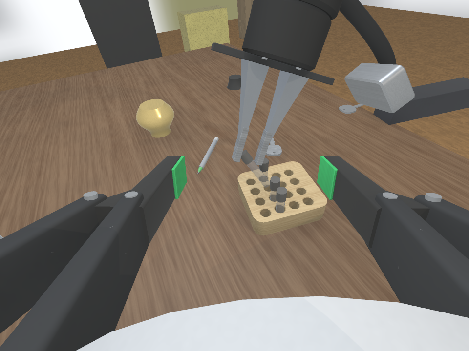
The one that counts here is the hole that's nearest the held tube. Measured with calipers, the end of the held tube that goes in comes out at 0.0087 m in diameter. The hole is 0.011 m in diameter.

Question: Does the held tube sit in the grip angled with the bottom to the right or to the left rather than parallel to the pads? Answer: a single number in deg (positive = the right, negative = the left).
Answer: 50

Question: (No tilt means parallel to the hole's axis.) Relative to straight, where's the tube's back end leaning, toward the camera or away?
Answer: It's leaning away from the camera.

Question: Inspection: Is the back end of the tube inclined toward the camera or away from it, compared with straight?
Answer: The back end is inclined 8° away from the camera.

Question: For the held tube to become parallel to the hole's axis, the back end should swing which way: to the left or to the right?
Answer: Right

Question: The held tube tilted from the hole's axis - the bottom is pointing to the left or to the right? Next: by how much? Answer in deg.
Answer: Right, 34 deg
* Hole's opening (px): [268, 187]
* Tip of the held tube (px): [267, 184]
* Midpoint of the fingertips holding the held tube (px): [246, 161]
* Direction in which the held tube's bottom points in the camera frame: [0.59, 0.70, 0.40]
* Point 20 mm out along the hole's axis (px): [269, 175]
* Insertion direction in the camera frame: [0.07, 0.73, 0.68]
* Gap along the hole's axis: 4 mm
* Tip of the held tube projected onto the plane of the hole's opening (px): [267, 187]
